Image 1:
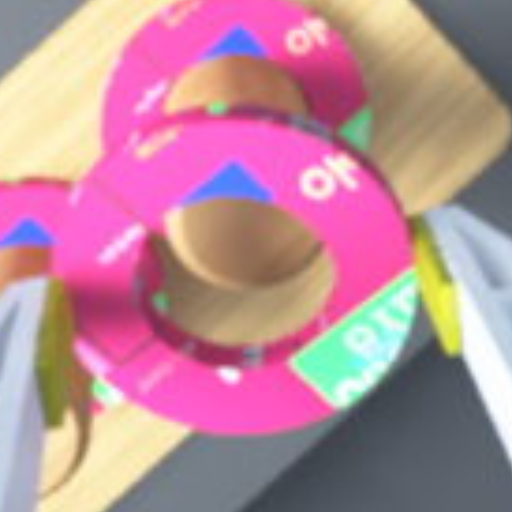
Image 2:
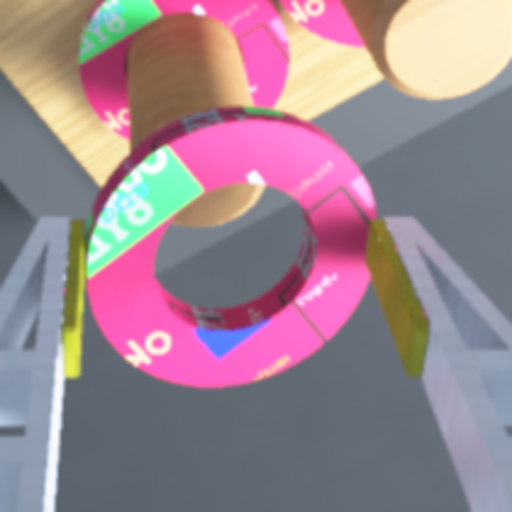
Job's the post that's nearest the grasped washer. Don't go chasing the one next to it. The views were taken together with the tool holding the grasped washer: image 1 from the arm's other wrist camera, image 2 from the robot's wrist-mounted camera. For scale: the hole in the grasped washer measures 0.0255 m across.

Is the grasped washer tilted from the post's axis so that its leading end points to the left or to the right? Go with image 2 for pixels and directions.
left
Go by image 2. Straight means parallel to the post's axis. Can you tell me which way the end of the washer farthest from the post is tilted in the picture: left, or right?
Right
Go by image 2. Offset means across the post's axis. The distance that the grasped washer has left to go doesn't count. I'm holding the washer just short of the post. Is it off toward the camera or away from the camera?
It's off away from the camera.
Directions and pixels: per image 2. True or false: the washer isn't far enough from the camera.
False
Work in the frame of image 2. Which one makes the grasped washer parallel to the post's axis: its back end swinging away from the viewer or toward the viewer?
away
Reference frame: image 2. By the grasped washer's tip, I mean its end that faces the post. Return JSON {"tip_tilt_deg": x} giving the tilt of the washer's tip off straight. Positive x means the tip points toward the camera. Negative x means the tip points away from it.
{"tip_tilt_deg": -5}
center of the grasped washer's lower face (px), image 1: [238, 261]
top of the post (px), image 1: [253, 216]
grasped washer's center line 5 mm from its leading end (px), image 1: [234, 284]
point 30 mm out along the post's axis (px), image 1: [272, 319]
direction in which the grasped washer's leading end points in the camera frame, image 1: [0.00, -0.35, 0.94]
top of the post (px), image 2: [199, 178]
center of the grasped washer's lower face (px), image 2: [226, 238]
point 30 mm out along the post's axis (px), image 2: [219, 319]
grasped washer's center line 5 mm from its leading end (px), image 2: [236, 258]
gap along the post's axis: 13.9 mm
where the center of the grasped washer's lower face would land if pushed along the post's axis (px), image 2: [217, 180]
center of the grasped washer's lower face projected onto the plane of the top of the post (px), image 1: [231, 217]
